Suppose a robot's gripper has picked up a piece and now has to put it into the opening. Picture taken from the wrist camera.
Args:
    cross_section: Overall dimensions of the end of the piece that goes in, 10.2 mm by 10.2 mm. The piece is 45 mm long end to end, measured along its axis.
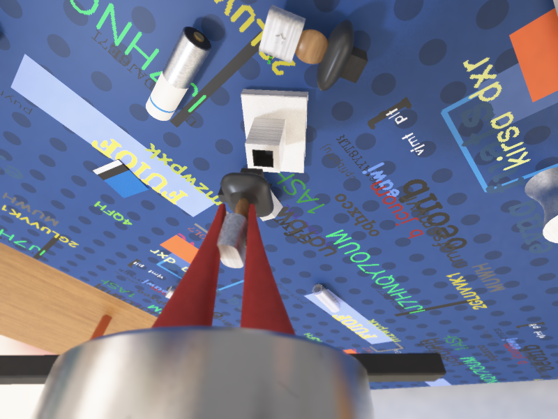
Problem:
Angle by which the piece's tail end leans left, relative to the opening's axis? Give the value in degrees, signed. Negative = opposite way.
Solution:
0

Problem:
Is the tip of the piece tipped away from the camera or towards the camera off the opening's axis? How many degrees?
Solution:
5° towards

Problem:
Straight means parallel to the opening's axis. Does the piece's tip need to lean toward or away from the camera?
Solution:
It needs to lean away from the camera.
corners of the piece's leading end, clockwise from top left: x=242, y=168, x=262, y=168, x=265, y=183, x=246, y=182
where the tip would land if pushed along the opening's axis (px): x=259, y=157
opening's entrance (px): x=263, y=158
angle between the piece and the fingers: 11°
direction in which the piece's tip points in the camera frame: [0.17, -0.78, 0.61]

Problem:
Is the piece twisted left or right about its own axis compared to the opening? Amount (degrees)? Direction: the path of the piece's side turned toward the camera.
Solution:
5° left

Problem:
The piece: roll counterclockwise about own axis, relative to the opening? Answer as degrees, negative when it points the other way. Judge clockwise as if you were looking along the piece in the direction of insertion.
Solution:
5

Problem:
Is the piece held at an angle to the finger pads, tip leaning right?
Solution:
yes
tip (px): x=254, y=175

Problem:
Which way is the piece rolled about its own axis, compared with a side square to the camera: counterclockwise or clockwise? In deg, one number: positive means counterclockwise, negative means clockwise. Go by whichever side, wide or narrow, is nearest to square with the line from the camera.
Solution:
22
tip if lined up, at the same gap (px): x=257, y=176

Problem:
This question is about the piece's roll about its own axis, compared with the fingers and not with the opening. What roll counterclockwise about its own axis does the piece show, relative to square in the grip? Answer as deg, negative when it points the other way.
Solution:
9
